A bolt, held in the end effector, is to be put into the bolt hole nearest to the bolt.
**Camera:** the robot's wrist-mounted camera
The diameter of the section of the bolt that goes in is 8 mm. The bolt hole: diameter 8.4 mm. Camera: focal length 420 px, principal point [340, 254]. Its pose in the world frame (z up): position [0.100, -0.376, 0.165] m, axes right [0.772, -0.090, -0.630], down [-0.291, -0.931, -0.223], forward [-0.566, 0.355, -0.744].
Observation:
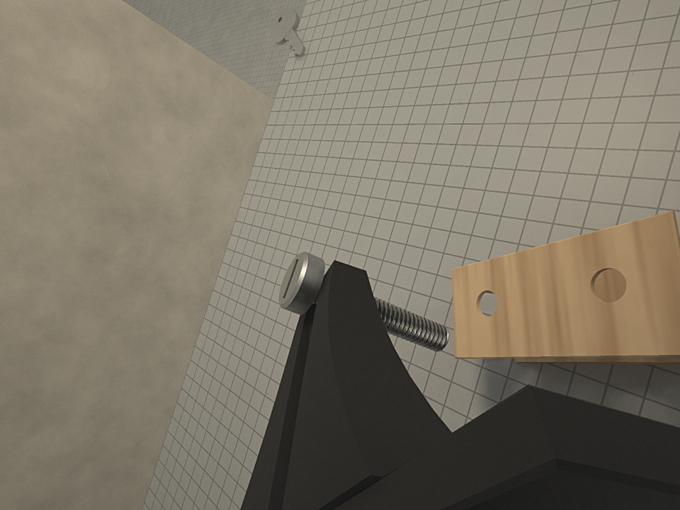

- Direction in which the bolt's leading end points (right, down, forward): [0.86, 0.38, 0.34]

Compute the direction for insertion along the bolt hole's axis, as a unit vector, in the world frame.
[0.37, -0.06, -0.93]

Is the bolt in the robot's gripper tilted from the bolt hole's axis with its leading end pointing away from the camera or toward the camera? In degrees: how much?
4.8° toward

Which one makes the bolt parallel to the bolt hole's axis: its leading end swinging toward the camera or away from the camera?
Away
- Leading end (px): [440, 339]

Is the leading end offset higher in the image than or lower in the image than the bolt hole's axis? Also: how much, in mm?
11.9 mm lower

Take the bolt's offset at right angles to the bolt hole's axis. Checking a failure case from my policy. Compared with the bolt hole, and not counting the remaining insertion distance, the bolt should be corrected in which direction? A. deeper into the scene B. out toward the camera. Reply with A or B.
A
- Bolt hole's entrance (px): [486, 303]
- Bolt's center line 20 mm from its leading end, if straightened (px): [382, 334]

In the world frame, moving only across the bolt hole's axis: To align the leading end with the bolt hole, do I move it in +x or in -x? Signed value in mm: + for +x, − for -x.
+2.3
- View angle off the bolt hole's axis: 42.8°

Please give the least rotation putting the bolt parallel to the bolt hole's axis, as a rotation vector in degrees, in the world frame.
[14, 0, 6]
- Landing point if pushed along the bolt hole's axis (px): [487, 342]
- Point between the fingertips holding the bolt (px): [332, 288]
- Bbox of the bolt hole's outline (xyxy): [476, 290, 497, 317]

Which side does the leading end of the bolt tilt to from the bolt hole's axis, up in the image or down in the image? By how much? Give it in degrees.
14.1° down
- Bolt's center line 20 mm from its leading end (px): [383, 315]
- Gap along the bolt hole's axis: 18.9 mm
